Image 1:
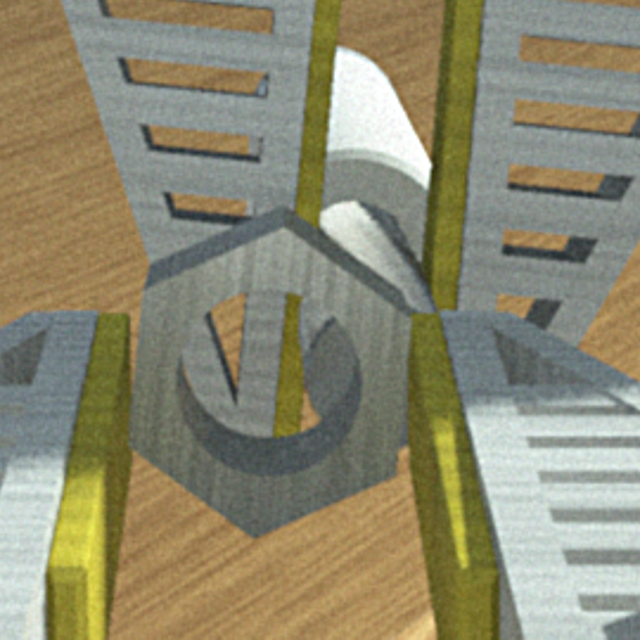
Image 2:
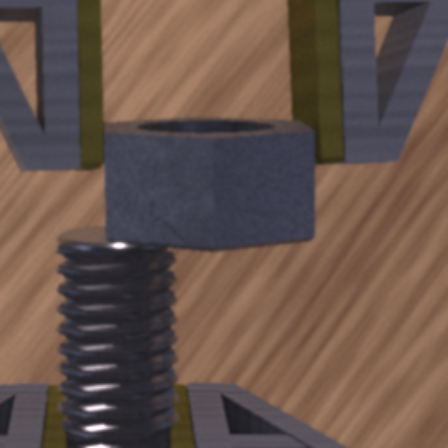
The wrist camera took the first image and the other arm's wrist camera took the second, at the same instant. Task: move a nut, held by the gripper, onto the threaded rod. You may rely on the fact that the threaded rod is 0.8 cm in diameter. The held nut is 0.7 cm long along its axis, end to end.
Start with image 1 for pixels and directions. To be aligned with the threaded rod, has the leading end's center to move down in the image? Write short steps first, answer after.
Leading end at (268, 349), threaded rod at (380, 378)
Gap along the axis ≈ 0.2 mm
Pushed straight on, it lands at (268, 348)
Its miss has a component of 28.1 px up in the image
Scale that way ≈ 19.93 px/mm
Offset = 28.1 / 19.93 = 1.4 mm
Answer: yes
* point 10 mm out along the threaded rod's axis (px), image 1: (392, 431)
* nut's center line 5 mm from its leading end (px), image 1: (269, 373)
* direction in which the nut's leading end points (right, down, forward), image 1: [0.04, 0.03, 1.00]
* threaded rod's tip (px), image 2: (116, 234)
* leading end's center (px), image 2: (206, 233)
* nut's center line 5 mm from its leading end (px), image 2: (205, 154)
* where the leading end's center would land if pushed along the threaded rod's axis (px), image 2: (206, 235)
